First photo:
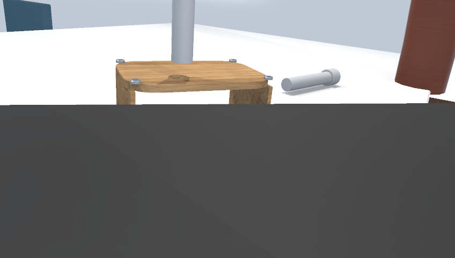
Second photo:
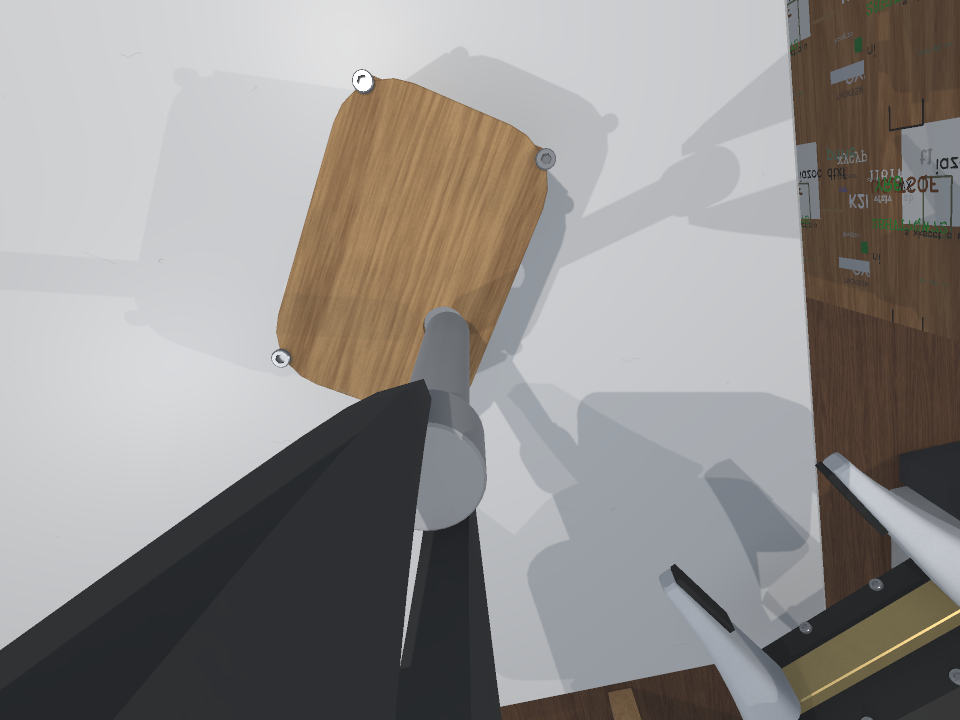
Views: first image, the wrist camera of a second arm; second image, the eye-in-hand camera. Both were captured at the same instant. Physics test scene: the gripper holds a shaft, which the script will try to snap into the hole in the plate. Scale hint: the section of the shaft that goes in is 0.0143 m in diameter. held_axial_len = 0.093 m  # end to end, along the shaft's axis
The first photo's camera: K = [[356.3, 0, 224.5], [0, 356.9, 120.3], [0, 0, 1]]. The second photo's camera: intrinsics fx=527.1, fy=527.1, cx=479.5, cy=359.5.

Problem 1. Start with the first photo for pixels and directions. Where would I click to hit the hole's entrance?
(178, 77)

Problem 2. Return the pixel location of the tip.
(182, 61)

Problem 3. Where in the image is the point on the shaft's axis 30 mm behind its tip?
(183, 14)

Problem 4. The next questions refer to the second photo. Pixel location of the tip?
(447, 332)

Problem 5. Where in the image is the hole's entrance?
(443, 327)

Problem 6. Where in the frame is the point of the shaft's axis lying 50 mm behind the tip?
(439, 386)

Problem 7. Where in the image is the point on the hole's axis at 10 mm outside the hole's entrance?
(442, 333)

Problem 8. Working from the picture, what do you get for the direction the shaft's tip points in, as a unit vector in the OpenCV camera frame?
[-0.02, -0.31, 0.95]

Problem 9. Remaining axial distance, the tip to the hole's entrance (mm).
11 mm

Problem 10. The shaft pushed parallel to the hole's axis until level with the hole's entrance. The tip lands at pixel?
(449, 325)

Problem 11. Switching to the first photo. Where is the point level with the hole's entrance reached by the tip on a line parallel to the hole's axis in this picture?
(181, 77)

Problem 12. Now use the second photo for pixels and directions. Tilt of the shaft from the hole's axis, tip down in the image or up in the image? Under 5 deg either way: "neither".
neither

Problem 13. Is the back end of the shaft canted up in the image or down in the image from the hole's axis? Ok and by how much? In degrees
down, 1 deg
